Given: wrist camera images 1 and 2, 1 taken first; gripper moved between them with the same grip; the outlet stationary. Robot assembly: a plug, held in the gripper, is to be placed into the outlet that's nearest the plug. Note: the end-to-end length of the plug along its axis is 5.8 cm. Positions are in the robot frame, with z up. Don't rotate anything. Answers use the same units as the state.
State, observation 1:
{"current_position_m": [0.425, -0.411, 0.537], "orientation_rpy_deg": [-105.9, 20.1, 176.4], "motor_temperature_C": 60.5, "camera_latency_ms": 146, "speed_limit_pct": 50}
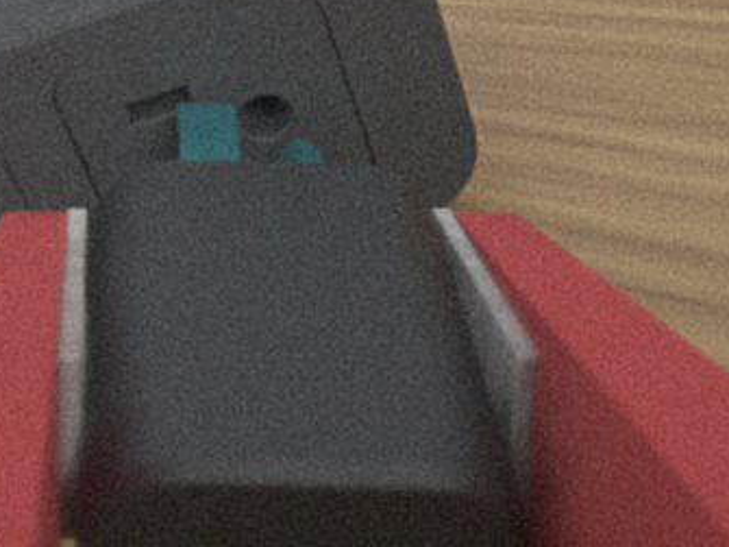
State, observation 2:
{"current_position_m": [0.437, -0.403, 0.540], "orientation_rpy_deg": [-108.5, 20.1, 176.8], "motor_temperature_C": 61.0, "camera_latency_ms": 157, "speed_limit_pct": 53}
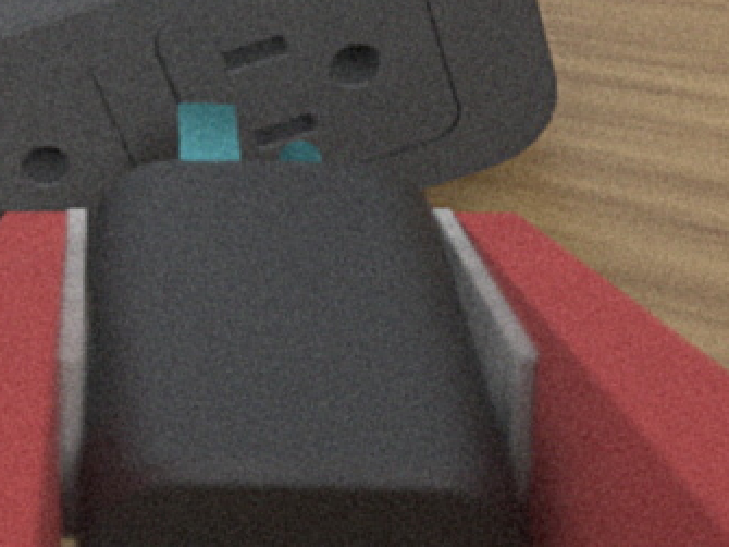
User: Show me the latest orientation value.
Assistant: [-108.5, 20.1, 176.8]
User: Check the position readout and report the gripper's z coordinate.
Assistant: 0.540 m
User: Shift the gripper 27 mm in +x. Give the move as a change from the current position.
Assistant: [0.027, 0.000, 0.000]
